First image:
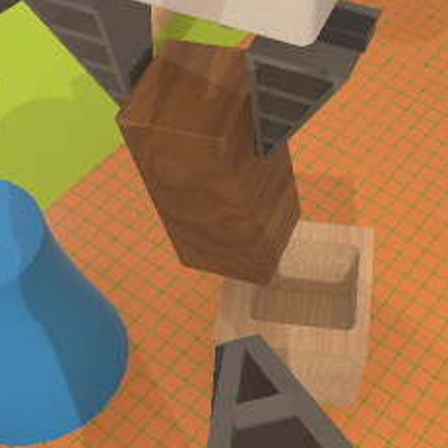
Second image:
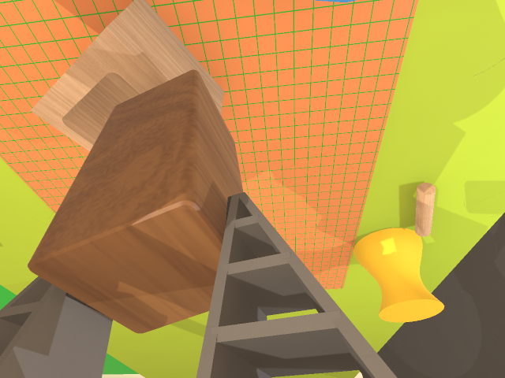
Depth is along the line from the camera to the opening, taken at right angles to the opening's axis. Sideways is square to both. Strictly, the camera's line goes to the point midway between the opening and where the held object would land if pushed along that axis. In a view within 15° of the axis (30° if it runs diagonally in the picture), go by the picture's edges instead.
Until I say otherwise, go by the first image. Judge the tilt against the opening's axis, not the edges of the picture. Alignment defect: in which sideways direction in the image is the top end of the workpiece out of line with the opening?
Left
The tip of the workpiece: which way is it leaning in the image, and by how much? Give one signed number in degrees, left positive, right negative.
-10°
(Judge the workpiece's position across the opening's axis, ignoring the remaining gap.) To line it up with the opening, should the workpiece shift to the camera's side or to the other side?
the camera's side
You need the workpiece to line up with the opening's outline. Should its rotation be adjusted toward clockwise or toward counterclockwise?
It should be adjusted toward counterclockwise.
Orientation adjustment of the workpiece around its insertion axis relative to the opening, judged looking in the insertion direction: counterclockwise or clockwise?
counterclockwise
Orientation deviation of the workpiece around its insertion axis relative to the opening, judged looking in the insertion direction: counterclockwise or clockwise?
clockwise
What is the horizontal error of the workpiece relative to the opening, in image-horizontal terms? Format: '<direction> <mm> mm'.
left 29 mm
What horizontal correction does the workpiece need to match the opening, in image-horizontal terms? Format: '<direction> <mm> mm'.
right 29 mm
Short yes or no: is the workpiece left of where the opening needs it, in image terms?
Yes
